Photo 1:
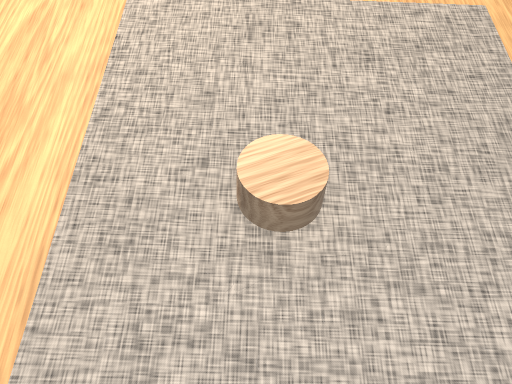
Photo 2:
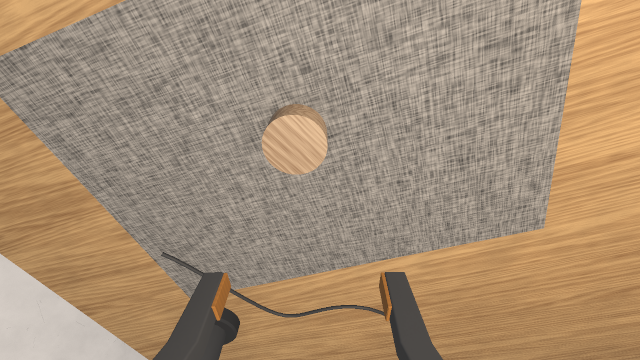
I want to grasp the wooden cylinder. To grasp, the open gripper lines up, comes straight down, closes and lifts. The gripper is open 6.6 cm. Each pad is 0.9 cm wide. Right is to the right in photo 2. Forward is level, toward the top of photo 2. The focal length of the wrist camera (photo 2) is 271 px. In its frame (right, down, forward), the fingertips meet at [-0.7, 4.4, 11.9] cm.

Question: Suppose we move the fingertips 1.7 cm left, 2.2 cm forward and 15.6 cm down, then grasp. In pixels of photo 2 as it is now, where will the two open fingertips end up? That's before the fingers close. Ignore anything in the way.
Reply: [257, 113] and [332, 112]

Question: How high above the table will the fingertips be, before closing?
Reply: 2.0 cm

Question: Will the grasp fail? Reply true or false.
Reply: true

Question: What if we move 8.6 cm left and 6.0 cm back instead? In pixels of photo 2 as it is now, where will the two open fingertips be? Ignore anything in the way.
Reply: [96, 345] and [212, 346]

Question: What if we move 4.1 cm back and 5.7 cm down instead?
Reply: [264, 248] and [358, 248]

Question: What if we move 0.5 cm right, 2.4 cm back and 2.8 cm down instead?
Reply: [259, 265] and [374, 265]

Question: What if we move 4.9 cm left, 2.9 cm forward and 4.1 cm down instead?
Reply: [147, 173] and [275, 172]

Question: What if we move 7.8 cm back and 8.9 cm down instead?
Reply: [275, 250] and [351, 250]

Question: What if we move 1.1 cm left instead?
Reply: [203, 278] and [353, 278]

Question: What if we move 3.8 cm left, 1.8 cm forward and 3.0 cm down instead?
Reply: [164, 204] and [296, 203]
